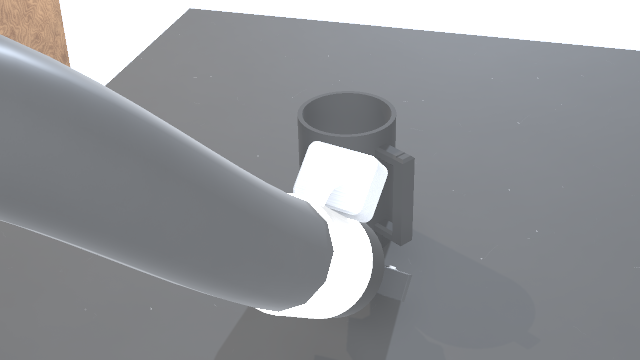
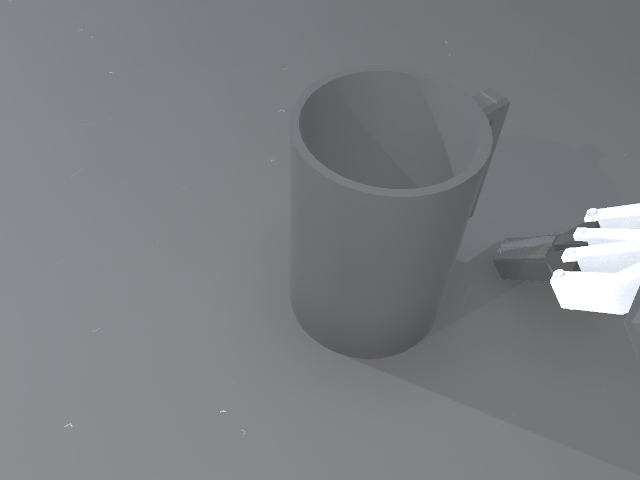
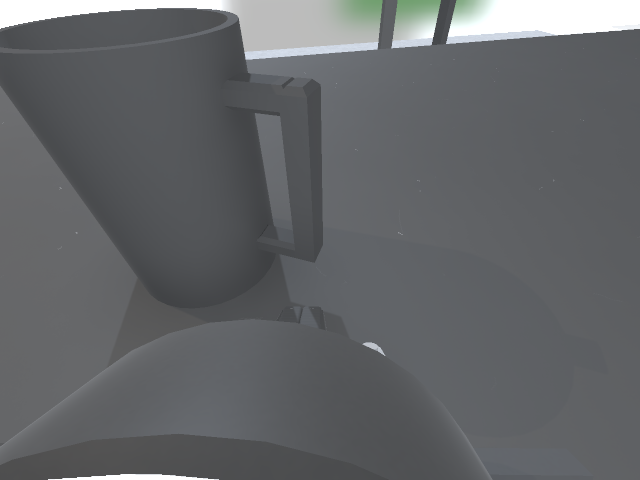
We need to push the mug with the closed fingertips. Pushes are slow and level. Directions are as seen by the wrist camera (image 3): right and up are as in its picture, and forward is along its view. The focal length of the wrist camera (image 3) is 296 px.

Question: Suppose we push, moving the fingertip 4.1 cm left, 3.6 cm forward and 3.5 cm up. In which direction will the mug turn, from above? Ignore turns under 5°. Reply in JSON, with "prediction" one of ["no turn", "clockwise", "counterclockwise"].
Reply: {"prediction": "counterclockwise"}
